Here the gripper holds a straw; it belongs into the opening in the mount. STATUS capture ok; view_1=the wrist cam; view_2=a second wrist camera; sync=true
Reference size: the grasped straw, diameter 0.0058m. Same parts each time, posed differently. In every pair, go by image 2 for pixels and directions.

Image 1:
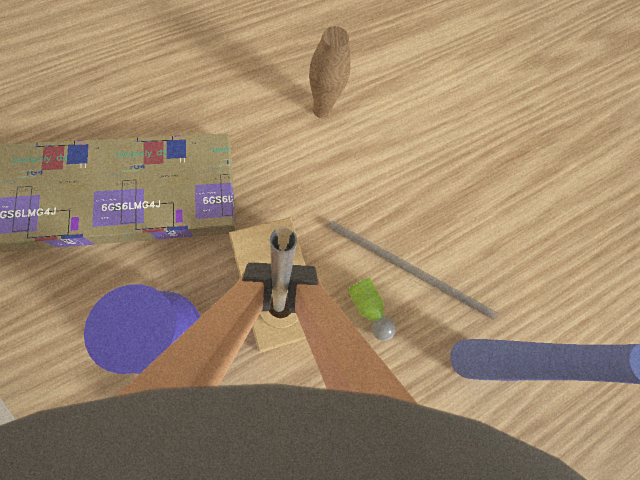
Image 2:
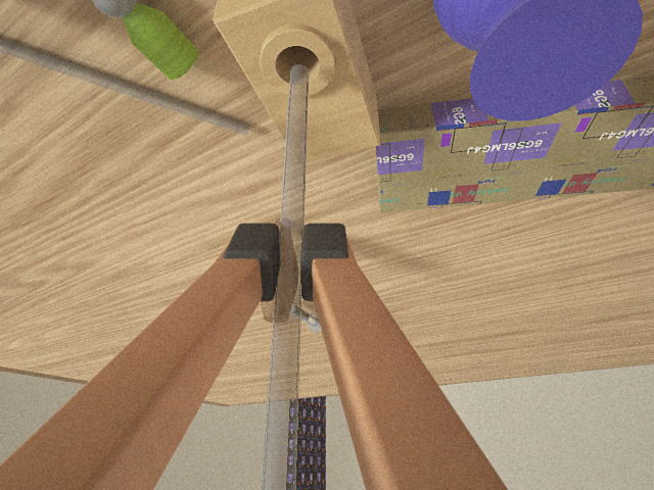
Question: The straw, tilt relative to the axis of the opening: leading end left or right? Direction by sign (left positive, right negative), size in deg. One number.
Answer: 0
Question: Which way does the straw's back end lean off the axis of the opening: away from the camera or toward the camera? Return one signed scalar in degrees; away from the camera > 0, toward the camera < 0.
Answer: 0
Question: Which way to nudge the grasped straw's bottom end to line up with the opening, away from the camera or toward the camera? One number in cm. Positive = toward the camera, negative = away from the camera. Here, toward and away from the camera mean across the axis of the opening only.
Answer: -0.15

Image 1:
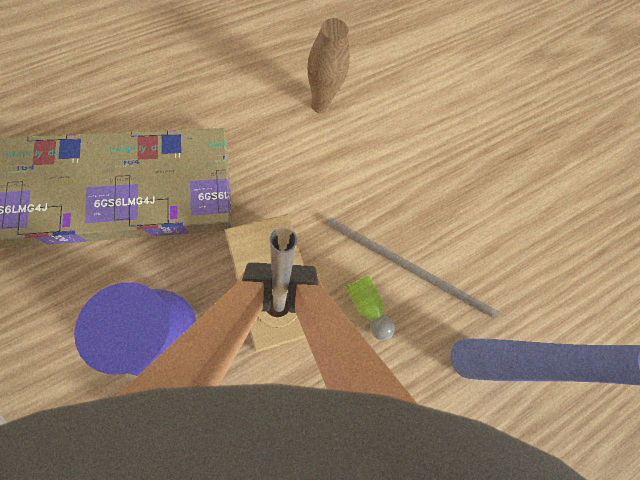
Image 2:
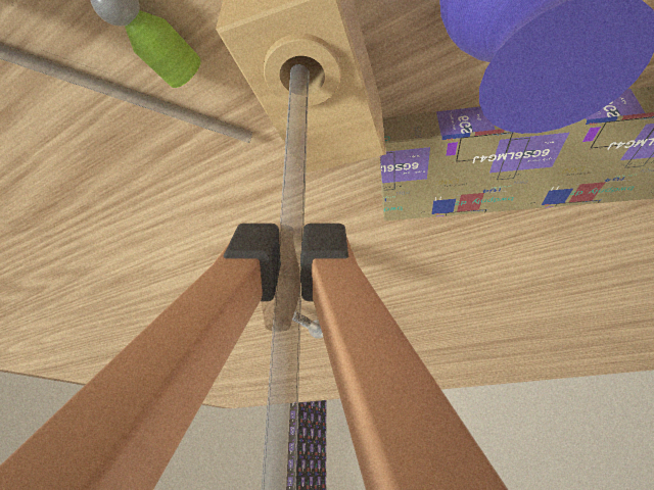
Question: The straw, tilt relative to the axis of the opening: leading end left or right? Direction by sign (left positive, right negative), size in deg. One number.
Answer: 0
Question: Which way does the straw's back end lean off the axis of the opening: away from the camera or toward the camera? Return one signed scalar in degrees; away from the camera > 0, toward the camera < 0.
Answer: 0
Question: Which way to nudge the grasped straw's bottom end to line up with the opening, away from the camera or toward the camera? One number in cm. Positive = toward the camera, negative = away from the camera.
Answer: -0.13

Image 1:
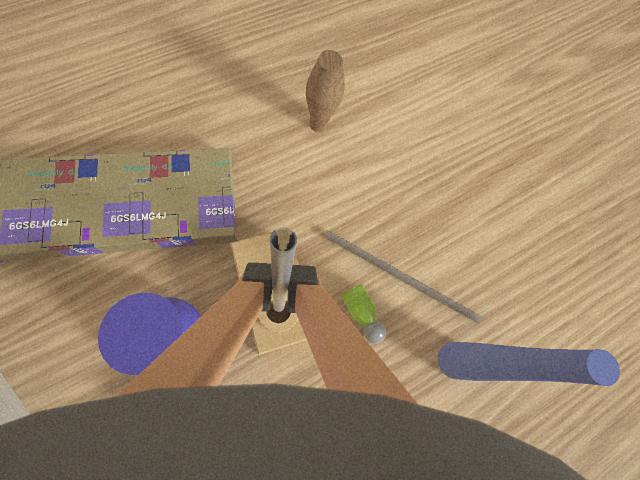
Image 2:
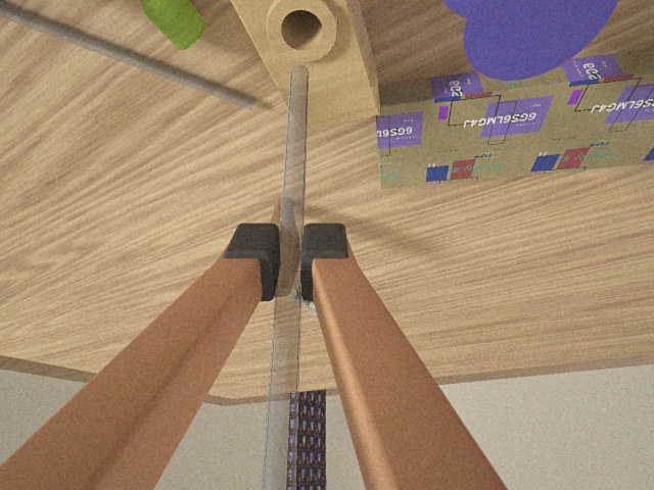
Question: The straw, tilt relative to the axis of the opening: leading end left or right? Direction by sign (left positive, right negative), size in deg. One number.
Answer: 0
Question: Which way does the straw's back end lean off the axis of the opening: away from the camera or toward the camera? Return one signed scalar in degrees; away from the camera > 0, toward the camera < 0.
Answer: 0
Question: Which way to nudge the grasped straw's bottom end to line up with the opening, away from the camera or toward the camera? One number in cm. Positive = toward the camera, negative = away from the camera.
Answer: 0.00

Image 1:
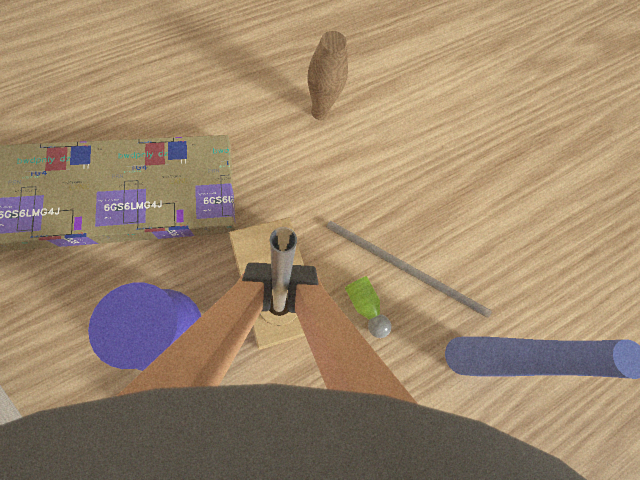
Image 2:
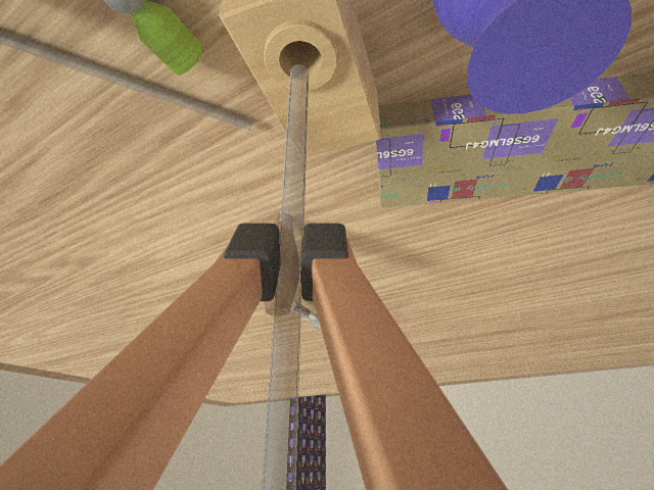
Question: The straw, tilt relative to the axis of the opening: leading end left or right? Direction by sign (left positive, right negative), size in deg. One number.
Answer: 0
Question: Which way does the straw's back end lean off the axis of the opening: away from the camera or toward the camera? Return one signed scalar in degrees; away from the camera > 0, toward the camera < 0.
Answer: 0
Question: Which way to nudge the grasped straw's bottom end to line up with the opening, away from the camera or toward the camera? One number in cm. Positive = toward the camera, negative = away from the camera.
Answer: -0.31
